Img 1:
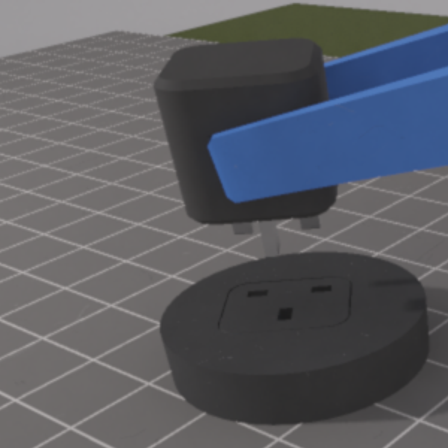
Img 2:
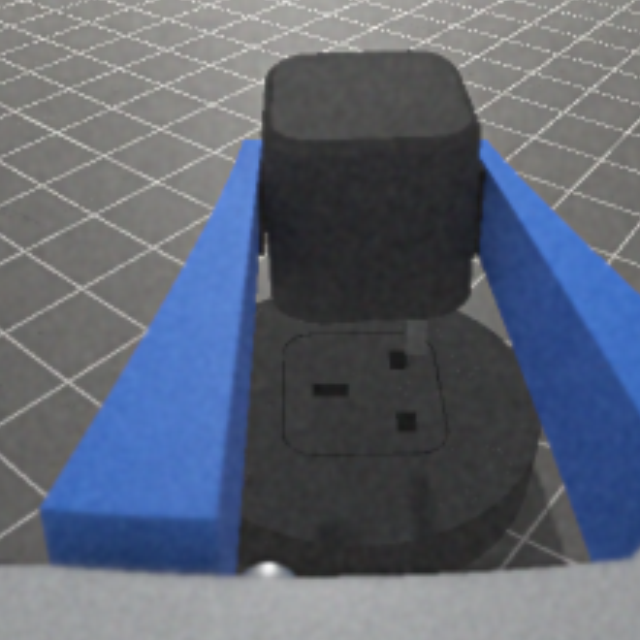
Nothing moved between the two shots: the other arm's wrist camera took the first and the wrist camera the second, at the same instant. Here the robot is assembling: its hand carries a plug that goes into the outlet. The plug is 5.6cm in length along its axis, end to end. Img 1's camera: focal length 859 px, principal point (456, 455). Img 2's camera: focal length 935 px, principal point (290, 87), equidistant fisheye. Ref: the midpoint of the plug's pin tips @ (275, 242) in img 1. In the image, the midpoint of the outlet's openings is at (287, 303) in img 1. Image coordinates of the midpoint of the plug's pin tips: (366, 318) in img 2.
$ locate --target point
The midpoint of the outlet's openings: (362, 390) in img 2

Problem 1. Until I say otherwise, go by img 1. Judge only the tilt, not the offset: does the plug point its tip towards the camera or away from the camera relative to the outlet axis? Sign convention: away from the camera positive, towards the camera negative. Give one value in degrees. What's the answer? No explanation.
2
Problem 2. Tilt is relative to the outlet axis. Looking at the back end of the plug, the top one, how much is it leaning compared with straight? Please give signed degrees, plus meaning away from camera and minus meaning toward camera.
-2°
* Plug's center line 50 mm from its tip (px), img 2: (367, 116)
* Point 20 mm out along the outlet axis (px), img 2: (366, 325)
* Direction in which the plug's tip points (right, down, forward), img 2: [0.04, 0.91, 0.40]
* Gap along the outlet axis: 21.9 mm
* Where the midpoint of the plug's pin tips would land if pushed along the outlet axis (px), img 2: (362, 389)
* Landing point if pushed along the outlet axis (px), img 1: (286, 303)
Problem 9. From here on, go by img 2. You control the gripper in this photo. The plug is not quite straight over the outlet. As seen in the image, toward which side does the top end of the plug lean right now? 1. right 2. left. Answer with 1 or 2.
2
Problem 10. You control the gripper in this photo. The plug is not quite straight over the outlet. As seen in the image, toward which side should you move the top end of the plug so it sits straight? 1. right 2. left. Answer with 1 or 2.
1
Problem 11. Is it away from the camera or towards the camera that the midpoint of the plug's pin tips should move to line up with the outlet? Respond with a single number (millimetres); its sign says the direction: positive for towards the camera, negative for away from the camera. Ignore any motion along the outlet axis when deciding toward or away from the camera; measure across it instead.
0.2
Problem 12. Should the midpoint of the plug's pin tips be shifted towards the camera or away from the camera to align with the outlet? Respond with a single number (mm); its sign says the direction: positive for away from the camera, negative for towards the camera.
-0.2
